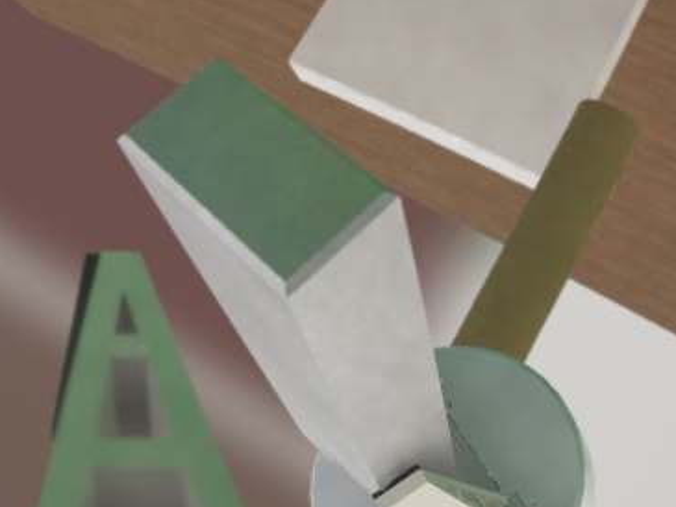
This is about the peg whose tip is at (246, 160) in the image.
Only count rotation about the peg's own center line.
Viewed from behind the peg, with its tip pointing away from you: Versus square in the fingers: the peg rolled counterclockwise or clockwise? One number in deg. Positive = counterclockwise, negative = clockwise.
-14
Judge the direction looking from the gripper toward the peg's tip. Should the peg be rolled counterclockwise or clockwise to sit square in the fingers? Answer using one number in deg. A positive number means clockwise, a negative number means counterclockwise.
-14
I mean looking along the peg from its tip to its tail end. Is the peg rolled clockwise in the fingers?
no
